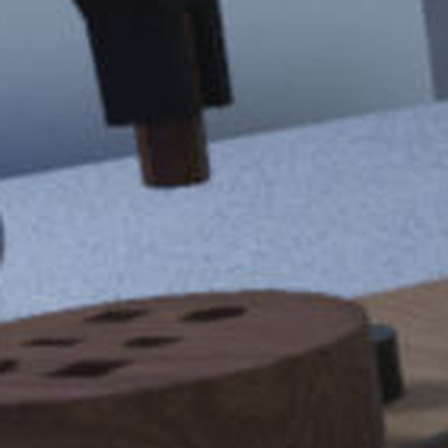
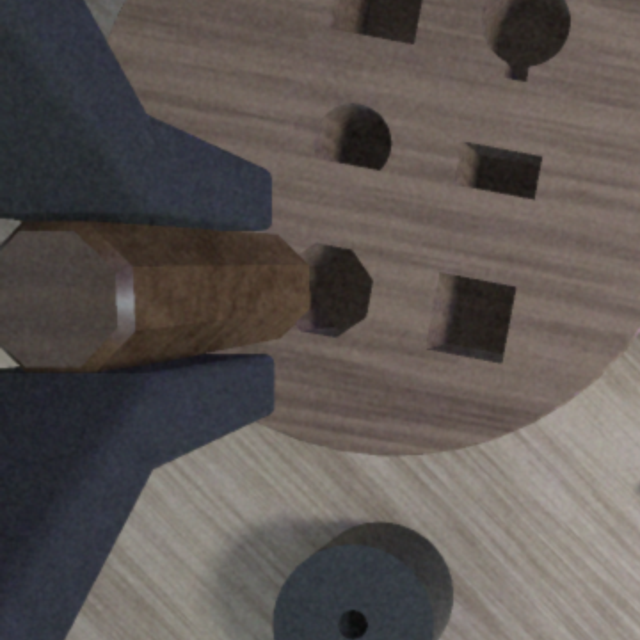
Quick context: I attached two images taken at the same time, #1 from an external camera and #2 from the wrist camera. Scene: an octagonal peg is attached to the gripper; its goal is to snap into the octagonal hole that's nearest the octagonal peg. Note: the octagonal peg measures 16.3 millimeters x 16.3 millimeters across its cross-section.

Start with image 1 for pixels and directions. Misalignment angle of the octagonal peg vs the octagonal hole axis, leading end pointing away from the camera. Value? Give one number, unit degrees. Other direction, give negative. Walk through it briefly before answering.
If it were straight, the octagonal peg would be seen about 82° from end-on
It's seen about 84° from end-on
Its rear end leans 84 - 82 = 2° further from the camera, so its leading end points nearer to the camera
Answer: -2
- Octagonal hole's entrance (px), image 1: (214, 314)
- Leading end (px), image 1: (177, 185)
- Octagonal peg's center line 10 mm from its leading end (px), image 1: (172, 146)
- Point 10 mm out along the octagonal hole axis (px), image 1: (208, 276)
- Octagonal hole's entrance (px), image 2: (325, 290)
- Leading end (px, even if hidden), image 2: (261, 286)
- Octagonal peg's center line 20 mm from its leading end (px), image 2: (186, 290)
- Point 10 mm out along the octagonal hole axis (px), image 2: (304, 290)
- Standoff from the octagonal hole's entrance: 34.3 mm
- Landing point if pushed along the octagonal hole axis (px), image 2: (344, 287)
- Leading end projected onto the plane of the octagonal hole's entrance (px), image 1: (200, 315)
